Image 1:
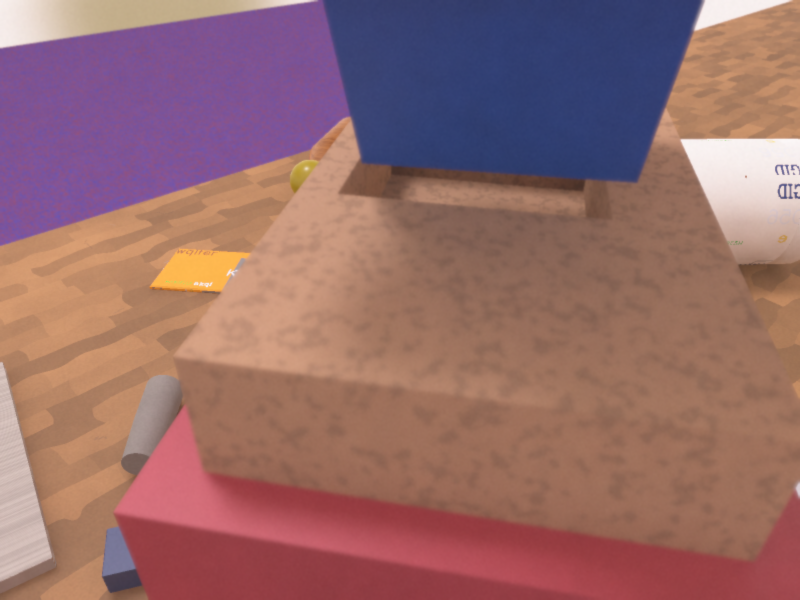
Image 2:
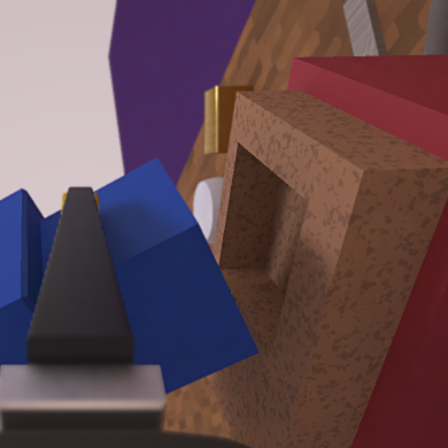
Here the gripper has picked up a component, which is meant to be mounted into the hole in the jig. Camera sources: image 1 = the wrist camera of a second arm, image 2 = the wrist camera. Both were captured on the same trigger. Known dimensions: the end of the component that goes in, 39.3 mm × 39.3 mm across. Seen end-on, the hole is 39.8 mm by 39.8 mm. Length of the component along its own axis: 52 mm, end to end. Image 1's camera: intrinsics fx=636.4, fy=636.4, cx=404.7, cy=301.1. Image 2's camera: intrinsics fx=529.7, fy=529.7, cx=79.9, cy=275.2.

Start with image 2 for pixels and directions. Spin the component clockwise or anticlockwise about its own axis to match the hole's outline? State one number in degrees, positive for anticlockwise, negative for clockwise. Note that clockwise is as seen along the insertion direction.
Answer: 0
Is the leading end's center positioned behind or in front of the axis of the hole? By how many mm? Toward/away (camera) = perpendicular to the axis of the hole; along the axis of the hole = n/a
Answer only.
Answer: 2.5 mm in front
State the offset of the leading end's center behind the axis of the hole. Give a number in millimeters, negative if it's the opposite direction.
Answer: -2.5
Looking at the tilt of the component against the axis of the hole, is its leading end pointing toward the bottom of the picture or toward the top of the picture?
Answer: Up
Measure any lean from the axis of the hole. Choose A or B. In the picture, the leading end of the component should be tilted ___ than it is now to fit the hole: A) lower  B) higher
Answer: A
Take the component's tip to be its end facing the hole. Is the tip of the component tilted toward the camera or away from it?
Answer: toward
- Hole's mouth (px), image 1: (482, 154)
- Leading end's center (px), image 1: (507, 72)
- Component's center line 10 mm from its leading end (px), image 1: (511, 18)
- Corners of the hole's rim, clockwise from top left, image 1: (391, 108), (596, 123), (612, 219), (337, 194)
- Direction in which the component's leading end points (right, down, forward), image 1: [0.09, 0.45, 0.89]
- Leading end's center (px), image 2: (205, 249)
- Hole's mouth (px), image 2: (253, 242)
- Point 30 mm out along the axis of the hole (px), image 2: (138, 248)
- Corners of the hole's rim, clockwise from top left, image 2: (238, 142), (307, 201), (271, 353), (217, 269)
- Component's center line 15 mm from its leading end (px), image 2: (151, 276)
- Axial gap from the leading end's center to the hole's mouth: 13.6 mm
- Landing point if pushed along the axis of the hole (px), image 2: (258, 247)
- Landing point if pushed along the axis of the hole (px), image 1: (499, 155)
